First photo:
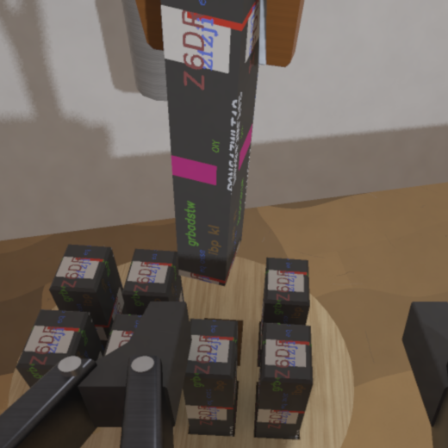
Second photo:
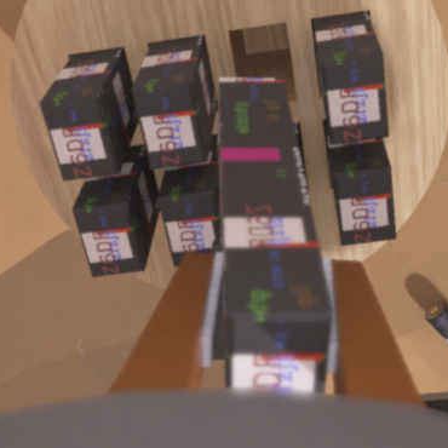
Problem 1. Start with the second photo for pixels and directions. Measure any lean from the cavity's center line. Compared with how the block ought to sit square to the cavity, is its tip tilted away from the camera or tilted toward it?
Toward it
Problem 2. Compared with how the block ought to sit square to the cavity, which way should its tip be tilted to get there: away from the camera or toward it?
Away from the camera
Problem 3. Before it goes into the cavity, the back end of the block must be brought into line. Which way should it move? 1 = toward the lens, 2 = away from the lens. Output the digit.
1
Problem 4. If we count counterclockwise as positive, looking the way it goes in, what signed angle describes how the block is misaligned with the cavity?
-10.4°
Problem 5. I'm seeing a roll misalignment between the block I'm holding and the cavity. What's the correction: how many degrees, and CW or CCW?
10.4° CCW
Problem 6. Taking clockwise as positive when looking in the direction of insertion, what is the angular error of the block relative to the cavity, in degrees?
10.4°
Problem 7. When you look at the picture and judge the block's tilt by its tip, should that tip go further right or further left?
The tip should go further right.
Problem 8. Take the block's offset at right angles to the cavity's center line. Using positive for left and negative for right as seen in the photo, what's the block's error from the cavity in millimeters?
+3 mm
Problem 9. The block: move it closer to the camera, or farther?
Farther
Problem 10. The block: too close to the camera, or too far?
Too close
